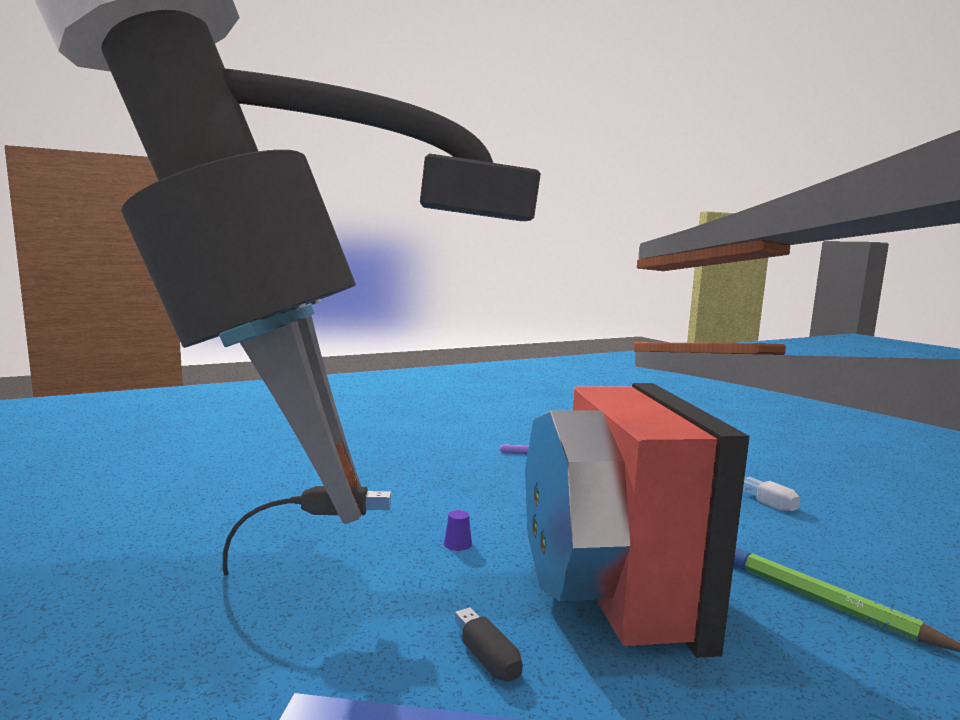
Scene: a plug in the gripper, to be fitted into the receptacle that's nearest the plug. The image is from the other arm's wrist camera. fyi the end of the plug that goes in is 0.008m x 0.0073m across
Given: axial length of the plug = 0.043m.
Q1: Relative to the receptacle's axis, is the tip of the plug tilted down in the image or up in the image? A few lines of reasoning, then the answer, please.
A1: Tip at (390, 501)
30 mm back along its center line: (329, 500)
If it were straight, that would be at (329, 502)
The difference has a component of 2.4 px up in the image
At about 2.05 px/mm, that's 2.4 / 2.05 = 1.2 mm
Its rear end leans asin(1.2 / 30) = 2° that way, so its tip points down in the image
Answer: down

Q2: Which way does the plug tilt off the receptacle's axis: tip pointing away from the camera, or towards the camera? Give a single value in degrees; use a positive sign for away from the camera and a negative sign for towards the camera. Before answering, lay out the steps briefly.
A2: If it were straight, the plug would be seen about 90° from end-on
It's seen about 95° from end-on
Its rear end leans 95 - 90 = 5° away from the camera, so its tip points towards the camera
Answer: -5
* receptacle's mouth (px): (536, 496)
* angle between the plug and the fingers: 68 degrees
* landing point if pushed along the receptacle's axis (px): (536, 497)
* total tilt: 5 degrees
